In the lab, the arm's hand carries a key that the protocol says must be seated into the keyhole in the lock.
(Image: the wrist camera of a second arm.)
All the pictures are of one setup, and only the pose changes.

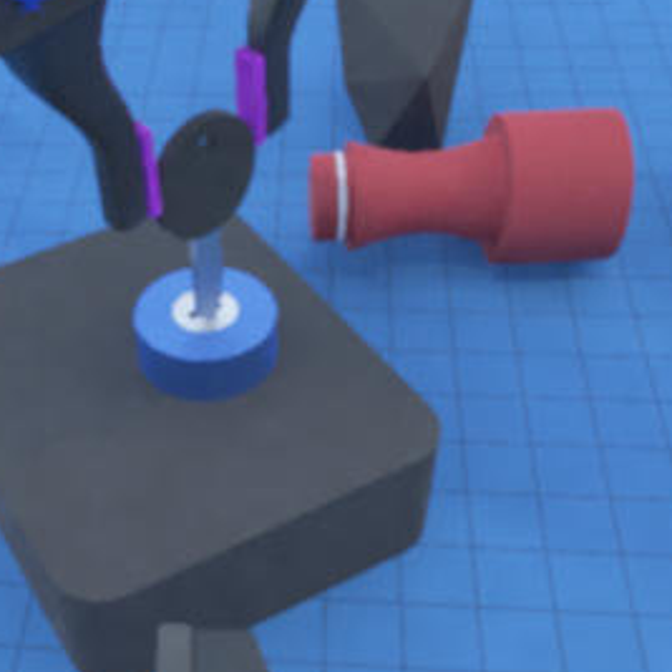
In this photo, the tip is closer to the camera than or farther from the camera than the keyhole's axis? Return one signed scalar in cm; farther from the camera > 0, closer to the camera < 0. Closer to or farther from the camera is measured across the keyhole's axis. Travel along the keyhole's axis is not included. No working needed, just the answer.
-0.26
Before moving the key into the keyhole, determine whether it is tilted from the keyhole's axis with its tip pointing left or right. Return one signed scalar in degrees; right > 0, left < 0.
0
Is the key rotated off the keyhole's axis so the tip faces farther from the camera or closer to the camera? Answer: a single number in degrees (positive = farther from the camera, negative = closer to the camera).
0
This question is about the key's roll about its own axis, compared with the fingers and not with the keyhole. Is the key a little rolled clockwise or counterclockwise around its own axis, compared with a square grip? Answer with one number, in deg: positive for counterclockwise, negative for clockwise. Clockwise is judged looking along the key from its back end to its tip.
0
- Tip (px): (210, 317)
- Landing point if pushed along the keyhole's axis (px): (211, 318)

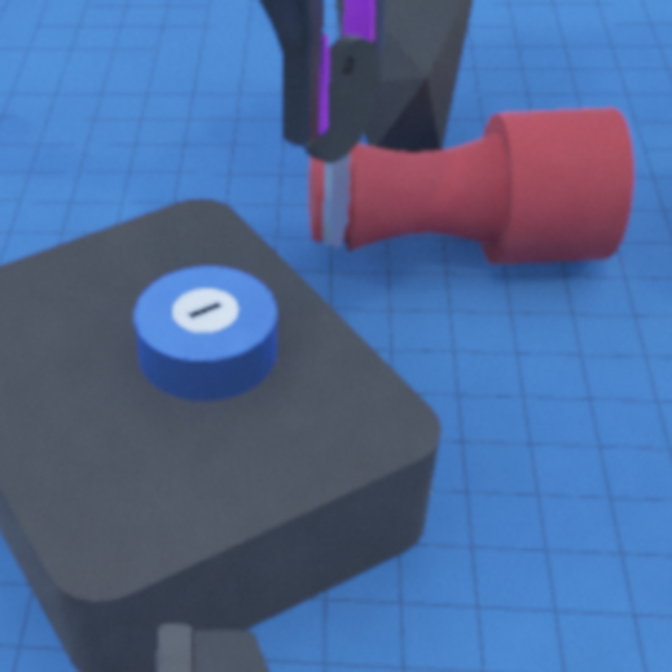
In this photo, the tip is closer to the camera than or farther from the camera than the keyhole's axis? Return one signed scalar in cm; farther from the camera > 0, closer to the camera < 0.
2.14
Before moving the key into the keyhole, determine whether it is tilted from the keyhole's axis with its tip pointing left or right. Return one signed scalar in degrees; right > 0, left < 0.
1
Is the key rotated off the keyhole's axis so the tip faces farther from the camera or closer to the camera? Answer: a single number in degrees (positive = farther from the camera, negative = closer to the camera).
-3
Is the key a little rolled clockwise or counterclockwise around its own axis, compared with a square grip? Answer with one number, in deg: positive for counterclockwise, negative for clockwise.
-13
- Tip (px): (336, 245)
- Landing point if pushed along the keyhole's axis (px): (336, 245)

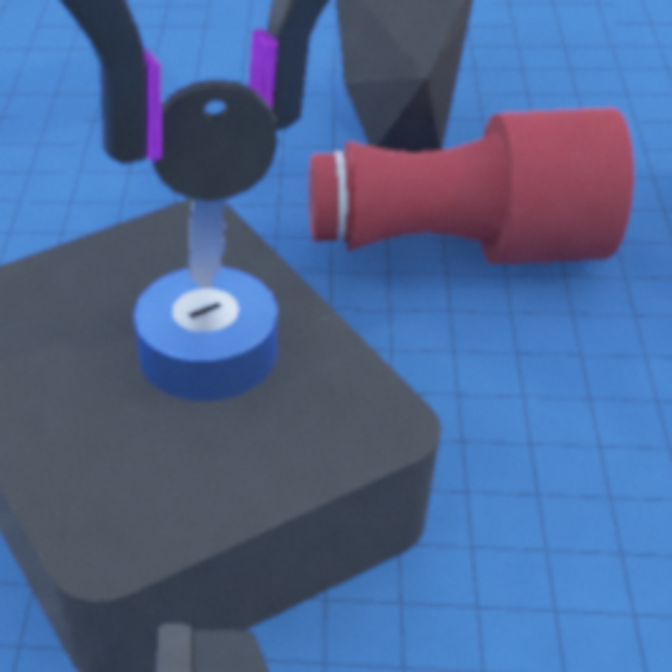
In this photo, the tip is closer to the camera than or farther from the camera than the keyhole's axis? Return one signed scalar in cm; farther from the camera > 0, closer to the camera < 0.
0.51
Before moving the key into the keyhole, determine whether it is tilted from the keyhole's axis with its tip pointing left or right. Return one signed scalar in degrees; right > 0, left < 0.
-4
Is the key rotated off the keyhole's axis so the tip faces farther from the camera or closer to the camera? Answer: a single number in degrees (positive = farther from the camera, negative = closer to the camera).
0
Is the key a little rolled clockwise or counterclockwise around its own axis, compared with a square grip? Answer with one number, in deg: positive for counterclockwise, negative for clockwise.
-18
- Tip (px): (206, 285)
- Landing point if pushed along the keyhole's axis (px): (206, 294)

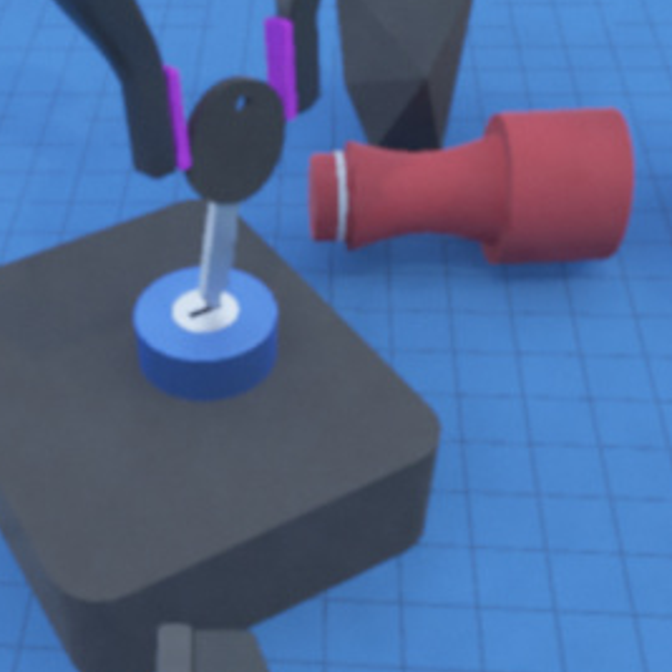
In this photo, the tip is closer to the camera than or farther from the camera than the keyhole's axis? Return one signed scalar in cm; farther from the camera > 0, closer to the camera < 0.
-0.08
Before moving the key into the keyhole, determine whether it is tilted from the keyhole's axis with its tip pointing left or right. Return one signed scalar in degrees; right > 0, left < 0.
-10
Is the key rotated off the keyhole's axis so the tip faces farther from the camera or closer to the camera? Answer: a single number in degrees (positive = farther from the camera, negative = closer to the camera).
-17
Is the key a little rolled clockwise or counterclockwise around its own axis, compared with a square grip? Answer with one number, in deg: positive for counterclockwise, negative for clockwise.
1
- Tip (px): (213, 306)
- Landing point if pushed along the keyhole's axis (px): (213, 312)

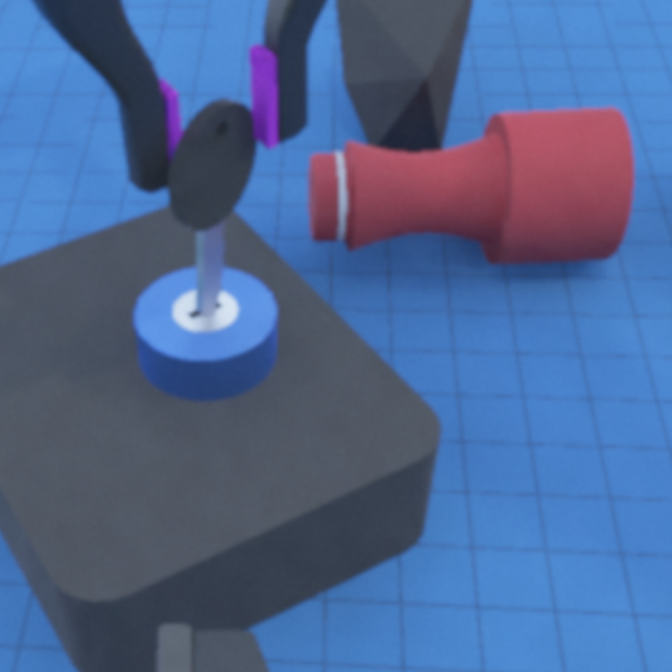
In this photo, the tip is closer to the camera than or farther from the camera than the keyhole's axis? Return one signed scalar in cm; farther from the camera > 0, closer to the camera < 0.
-0.17
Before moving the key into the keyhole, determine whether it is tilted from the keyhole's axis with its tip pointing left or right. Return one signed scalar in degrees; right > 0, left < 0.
-4
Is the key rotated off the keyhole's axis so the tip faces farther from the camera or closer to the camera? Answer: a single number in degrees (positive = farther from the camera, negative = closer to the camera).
-4
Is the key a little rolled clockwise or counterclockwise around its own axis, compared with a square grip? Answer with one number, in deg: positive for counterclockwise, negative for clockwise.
24
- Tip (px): (209, 314)
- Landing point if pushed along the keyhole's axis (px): (209, 315)

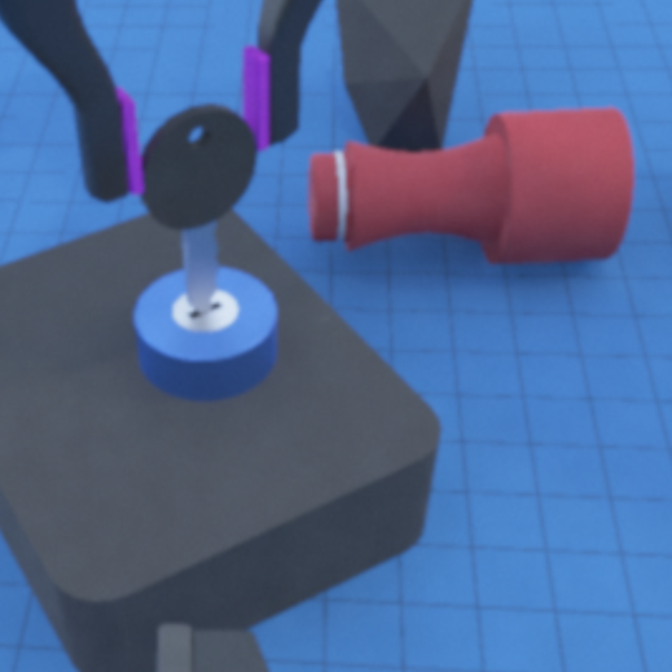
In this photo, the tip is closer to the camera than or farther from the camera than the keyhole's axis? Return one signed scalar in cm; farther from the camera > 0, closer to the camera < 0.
0.00
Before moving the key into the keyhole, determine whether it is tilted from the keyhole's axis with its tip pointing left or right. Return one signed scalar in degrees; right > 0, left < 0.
0
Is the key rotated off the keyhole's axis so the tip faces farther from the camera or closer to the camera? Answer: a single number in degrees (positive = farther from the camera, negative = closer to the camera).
0
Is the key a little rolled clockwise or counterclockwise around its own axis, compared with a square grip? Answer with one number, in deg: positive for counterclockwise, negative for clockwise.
0
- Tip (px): (205, 309)
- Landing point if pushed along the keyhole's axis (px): (205, 310)

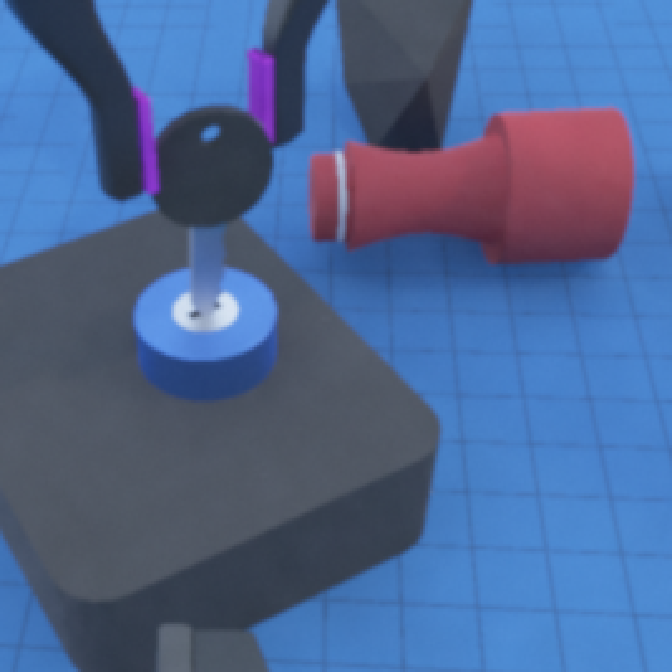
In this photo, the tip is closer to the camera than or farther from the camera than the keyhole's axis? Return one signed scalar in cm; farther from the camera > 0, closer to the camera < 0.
-0.11
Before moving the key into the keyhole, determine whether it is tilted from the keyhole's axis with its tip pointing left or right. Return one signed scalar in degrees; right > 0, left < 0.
-3
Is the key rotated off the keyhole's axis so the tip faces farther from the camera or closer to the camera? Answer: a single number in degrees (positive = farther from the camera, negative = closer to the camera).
-1
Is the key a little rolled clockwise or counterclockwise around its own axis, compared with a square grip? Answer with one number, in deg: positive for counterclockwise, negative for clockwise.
-14
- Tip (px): (208, 312)
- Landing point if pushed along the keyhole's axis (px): (208, 313)
